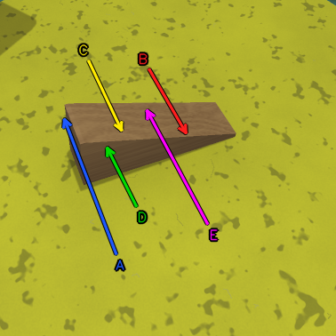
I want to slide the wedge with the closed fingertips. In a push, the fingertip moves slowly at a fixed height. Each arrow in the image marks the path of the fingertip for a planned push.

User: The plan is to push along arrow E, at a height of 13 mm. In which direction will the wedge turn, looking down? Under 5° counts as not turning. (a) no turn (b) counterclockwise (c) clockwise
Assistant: b

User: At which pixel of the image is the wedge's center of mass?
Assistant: (133, 135)

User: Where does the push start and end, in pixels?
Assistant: From (207, 223) to (147, 111)
